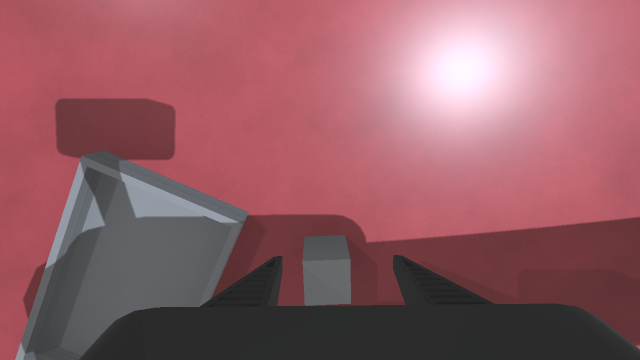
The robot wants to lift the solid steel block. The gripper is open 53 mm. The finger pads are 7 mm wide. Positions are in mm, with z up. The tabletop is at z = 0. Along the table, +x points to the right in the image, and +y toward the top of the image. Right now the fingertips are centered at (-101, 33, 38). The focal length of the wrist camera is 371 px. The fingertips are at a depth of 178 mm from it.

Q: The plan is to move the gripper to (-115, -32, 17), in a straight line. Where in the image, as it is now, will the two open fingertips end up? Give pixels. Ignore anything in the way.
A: (263, 352) and (356, 351)

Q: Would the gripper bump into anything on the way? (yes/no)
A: no

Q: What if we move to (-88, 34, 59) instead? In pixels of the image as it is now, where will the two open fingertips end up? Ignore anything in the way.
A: (307, 282) and (433, 280)

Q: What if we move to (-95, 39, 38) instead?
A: (294, 251) and (405, 250)

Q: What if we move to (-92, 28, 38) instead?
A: (301, 273) and (411, 272)

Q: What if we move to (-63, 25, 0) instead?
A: (353, 247) and (444, 246)

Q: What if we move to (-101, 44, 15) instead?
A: (285, 225) and (385, 224)

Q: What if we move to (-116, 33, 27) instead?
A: (255, 253) and (359, 252)
